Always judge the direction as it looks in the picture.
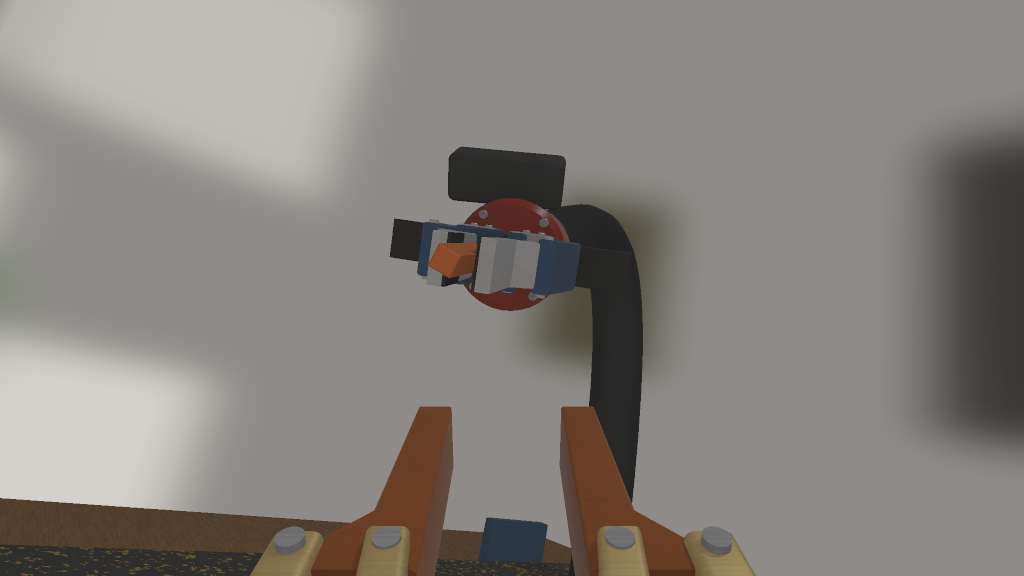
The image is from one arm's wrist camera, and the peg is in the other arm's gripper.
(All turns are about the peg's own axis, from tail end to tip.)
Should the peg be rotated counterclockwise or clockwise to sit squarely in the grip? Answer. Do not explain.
Counterclockwise

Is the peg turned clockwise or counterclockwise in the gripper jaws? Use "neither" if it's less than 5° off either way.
Clockwise

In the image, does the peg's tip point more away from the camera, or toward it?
Toward
